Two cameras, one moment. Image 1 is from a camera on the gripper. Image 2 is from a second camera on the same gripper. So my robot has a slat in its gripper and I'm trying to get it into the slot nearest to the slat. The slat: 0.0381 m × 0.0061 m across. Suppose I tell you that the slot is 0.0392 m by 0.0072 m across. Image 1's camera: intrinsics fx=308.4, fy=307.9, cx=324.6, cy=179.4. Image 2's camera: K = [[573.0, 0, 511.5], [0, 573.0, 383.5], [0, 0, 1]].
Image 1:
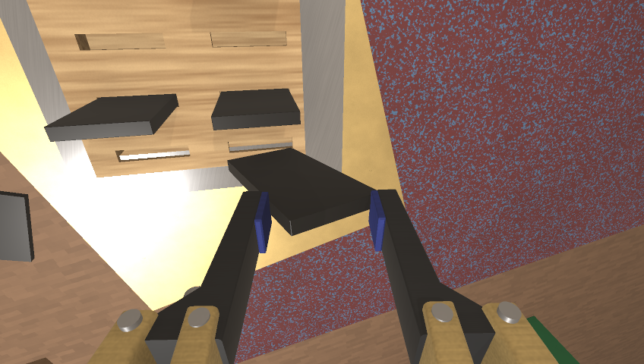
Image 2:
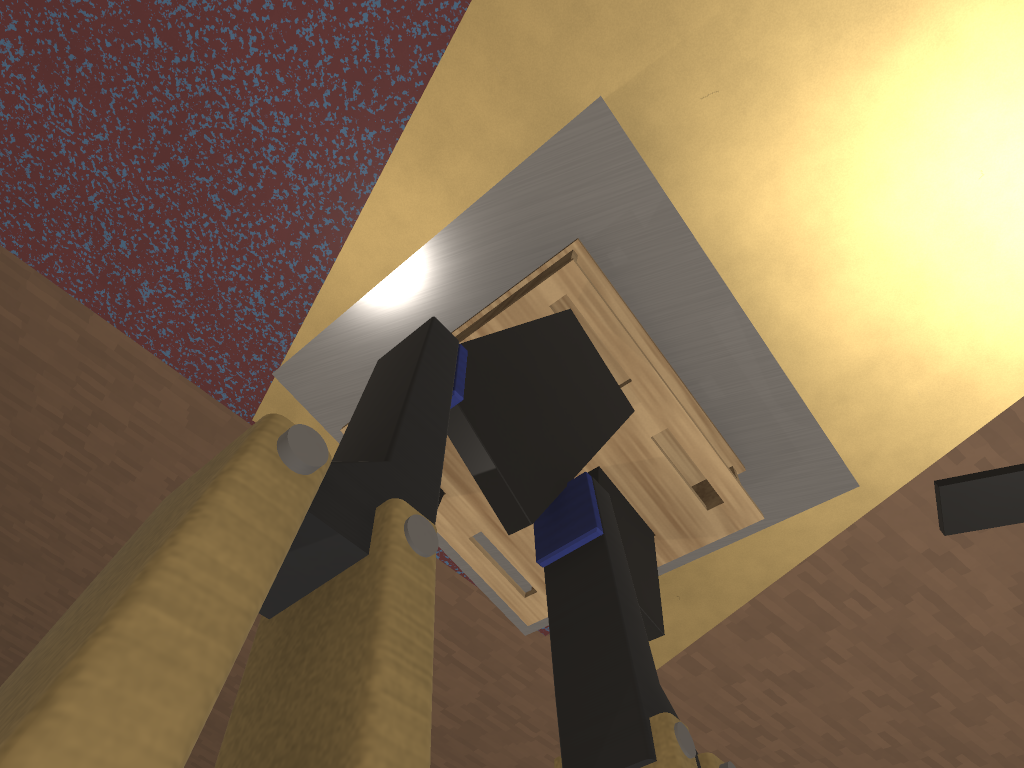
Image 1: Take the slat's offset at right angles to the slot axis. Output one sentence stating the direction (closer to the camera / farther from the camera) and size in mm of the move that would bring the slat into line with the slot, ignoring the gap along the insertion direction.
Move it 1.5 mm closer to the camera.
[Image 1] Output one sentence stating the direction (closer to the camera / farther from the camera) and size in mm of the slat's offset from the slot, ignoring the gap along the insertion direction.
The slat is 1.5 mm farther from the camera.
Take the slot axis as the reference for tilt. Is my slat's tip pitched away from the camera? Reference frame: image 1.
Yes.
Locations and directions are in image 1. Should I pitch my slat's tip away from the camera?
No.
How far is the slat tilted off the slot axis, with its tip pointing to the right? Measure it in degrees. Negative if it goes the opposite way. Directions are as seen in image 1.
-18.5
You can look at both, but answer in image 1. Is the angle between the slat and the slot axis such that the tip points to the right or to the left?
left
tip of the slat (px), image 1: (261, 158)
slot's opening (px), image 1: (261, 144)
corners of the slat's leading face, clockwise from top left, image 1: (226, 160), (290, 147), (291, 157), (228, 170)
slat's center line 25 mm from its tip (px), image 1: (277, 170)
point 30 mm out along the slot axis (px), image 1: (262, 164)
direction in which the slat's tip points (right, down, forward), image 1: [-0.51, -0.29, 0.81]
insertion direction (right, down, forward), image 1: [-0.21, -0.46, 0.87]
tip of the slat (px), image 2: (595, 364)
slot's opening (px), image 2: (591, 344)
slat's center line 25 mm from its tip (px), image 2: (568, 381)
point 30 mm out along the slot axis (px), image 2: (589, 380)
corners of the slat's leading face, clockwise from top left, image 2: (556, 318), (570, 308), (635, 410), (619, 419)
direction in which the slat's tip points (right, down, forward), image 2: [0.43, -0.22, 0.88]
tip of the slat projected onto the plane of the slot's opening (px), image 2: (596, 343)
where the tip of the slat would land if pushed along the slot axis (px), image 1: (260, 147)
